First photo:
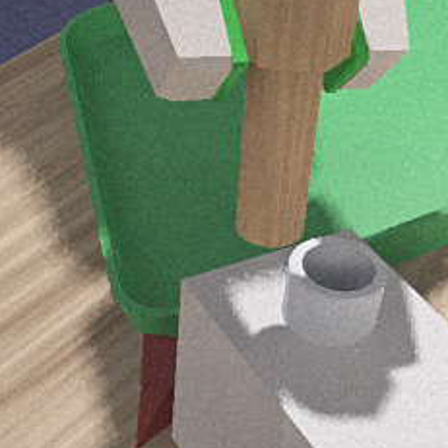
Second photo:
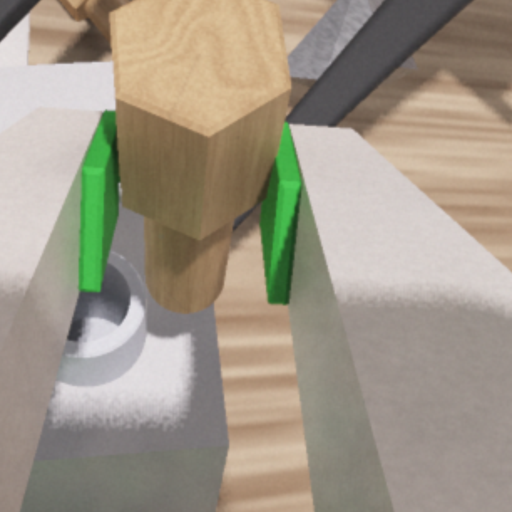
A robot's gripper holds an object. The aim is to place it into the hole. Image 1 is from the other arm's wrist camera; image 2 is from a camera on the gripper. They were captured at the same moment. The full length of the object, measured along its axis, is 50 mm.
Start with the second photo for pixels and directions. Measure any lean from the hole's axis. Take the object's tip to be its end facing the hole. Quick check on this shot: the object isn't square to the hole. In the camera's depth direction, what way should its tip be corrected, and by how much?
Toward the camera, 4°
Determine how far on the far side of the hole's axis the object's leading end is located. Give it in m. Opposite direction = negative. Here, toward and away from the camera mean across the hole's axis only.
-0.0023
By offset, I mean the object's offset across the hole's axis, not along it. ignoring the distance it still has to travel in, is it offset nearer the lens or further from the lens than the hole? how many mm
nearer the lens, 2.3 mm
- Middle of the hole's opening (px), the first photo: [339, 266]
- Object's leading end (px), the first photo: [269, 228]
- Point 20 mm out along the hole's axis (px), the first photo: [360, 169]
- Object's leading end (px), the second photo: [185, 276]
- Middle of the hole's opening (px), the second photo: [84, 298]
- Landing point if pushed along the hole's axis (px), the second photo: [182, 311]
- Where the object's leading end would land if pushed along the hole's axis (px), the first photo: [262, 278]
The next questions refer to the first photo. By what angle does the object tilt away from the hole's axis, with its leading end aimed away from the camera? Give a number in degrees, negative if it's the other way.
-4
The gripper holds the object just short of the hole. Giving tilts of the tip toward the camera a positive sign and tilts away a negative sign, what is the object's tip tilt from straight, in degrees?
+4°
